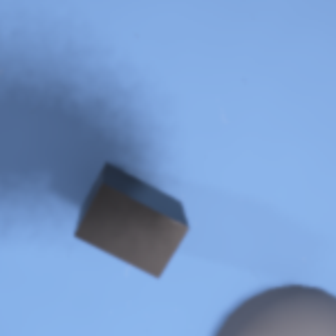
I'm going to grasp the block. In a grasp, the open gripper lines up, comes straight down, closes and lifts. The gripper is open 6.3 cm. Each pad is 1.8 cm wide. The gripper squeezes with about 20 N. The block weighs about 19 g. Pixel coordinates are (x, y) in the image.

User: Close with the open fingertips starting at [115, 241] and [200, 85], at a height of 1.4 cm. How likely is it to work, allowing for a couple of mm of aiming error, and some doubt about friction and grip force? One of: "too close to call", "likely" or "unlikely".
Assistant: too close to call
